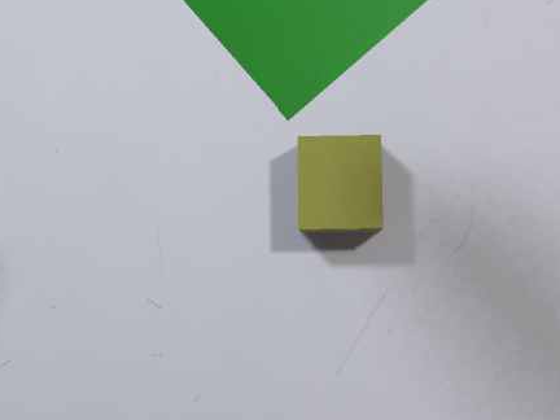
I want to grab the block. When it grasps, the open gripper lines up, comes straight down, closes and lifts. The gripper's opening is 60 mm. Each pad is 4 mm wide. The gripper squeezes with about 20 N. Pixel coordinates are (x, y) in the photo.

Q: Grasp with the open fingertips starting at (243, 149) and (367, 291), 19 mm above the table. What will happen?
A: A finger catches its edge, and pushes it aside.
